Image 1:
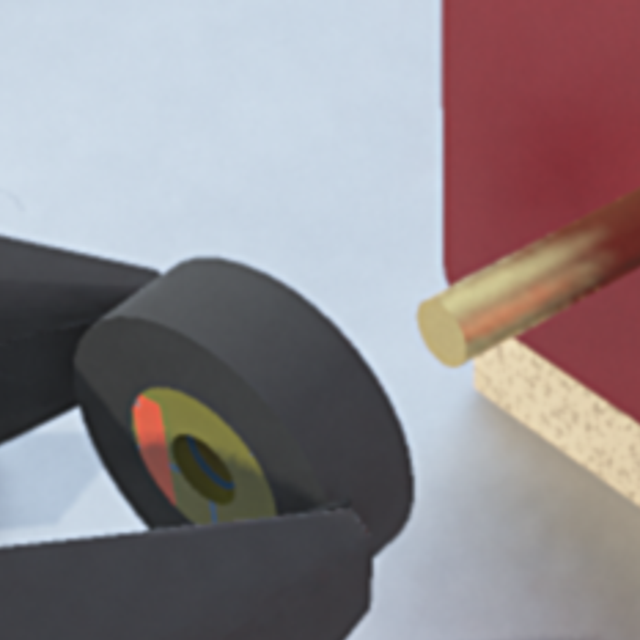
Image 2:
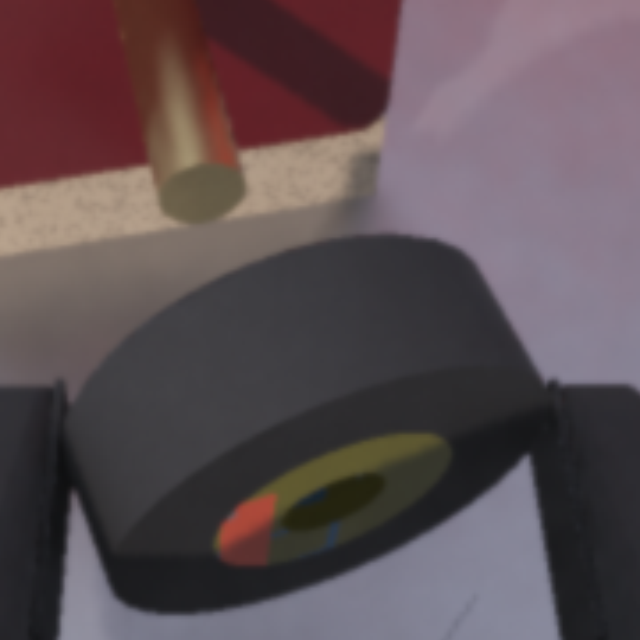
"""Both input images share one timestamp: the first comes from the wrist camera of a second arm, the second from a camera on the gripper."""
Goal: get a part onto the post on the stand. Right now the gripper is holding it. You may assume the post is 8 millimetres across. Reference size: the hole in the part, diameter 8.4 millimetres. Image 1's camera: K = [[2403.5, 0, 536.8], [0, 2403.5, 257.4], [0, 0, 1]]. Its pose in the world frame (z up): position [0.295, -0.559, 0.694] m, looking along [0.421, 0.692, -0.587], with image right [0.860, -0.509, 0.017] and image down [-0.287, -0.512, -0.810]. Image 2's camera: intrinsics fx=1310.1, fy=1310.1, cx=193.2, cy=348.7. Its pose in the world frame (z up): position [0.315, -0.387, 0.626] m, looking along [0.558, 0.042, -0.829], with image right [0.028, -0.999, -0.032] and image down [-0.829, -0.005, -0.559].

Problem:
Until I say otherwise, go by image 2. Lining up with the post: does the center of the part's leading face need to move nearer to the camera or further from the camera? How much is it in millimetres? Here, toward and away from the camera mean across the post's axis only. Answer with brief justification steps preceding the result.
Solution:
Image 2: leading end at (273, 372), post at (202, 194)
Image 1: leading end at (284, 402), post at (441, 333)
Let g be the gap along the axis, d the offset away from image 2's camera, and s the offset to the right in image 2
s ≈ 2.0 mm
In image 2 it looks 14.6 mm out along the axis: 0.76 g + 0.64 d - 0.01 s = 14.6
In image 1 it looks -1.3 mm across the axis (down is positive): 0.8 d + 0.61 s = -1.3
Solving: g = 21.9 mm, d = -3.2 mm
Final answer: Further, 3.2 mm

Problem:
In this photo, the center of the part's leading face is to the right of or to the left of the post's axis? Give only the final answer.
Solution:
Right

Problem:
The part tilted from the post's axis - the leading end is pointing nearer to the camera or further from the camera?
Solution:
Nearer

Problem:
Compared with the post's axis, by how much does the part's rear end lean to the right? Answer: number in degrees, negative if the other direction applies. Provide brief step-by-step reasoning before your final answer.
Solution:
Leading end at (273, 372)
10 mm back along its center line: (324, 482)
If it were straight, that would be at (302, 484)
The difference has a component of 21.7 px to the right
At about 13.61 px/mm, that's 21.7 / 13.61 = 1.6 mm
Its rear end leans asin(1.6 / 10) = 9° that way, so its leading end points to the left
Final answer: +9
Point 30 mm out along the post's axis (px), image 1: (211, 456)
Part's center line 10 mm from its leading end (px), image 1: (215, 459)
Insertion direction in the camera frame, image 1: [0.73, -0.39, 0.56]
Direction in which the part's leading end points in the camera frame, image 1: [0.61, -0.52, 0.60]
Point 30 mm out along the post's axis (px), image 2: (275, 488)
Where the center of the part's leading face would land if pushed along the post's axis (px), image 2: (218, 165)
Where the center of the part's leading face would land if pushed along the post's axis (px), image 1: (450, 314)
